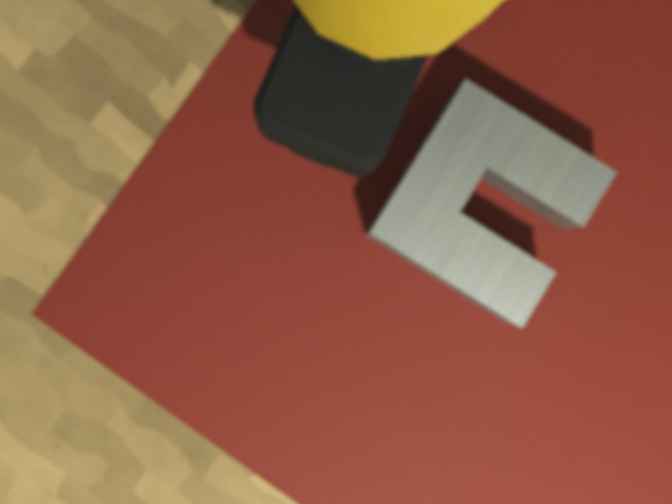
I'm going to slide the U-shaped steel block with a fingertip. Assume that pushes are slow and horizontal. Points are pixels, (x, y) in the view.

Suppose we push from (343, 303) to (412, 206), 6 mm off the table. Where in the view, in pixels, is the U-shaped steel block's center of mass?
(480, 200)

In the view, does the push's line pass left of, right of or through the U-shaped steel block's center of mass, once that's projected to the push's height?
Left of it

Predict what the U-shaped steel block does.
It slides, and turns clockwise by about 15° (seen from above).
